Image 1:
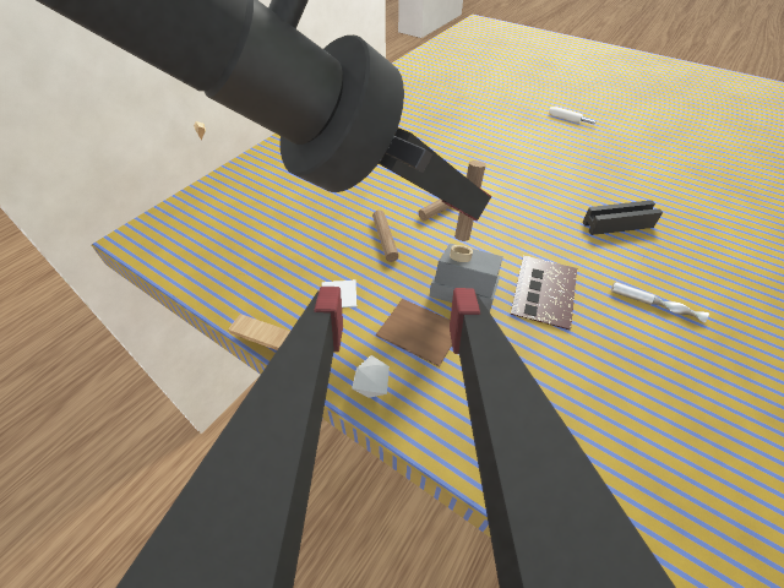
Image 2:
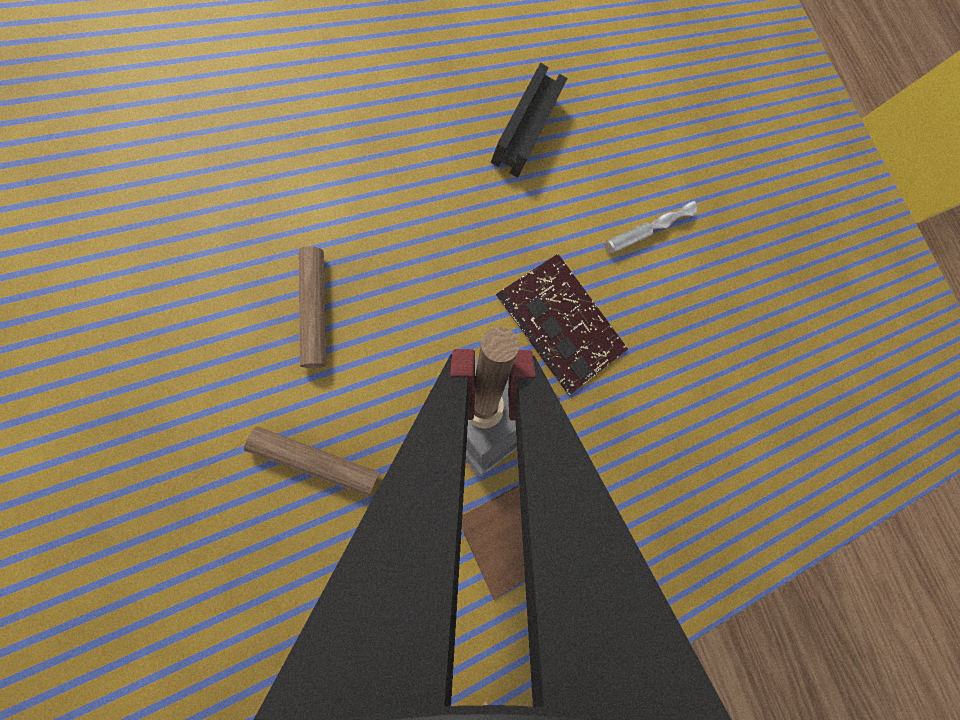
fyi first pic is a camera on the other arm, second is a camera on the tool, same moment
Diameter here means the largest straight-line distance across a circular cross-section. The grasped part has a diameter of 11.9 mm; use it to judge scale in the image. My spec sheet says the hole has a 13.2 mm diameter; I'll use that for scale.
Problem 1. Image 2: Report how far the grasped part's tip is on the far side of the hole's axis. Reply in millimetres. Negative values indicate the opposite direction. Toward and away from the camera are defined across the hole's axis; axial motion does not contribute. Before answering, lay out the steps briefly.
Image 2: tip at (484, 401), hole at (484, 404)
Image 1: tip at (462, 237), hole at (462, 249)
Let g be the gap along the axis, d the offset away from image 2's camera, and s the offset to the right in image 2
s ≈ 0.3 mm
In image 2 it looks 1.3 mm out along the axis: 0.39 g + 0.92 d = 1.3
In image 1 it looks 9.4 mm out along the axis: 0.92 g + 0.28 d - 0.27 s = 9.4
Solving: g = 11.3 mm, d = -3.4 mm
So: -3.4
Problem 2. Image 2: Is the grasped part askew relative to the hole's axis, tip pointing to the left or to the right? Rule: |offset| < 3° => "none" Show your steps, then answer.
Tip at (484, 401)
50 mm back along its center line: (497, 355)
If it were straight, that would be at (485, 342)
The difference has a component of 11.7 px to the right
At about 3.03 px/mm, that's 11.7 / 3.03 = 3.9 mm
Its tail end leans asin(3.9 / 50) = 4° that way, so its tip points to the left
So: left
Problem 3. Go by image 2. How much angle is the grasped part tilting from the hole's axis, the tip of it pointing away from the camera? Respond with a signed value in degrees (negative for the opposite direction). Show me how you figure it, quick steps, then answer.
If it were straight, the grasped part would be seen about 23° from end-on
It's seen about 18° from end-on
Its tail end leans 23 - 18 = 5° nearer to the camera, so its tip points further from the camera
So: 5
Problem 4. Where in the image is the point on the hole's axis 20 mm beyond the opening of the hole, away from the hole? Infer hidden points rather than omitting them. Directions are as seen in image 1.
(467, 226)
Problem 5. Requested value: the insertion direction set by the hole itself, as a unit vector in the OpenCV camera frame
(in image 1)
[-0.12, 0.85, 0.51]
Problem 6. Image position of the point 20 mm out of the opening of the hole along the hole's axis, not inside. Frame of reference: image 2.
(484, 385)
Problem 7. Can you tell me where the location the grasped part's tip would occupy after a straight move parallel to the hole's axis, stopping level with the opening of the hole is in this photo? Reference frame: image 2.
(484, 411)
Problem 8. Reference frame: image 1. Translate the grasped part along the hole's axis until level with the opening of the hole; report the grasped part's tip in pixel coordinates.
(459, 250)
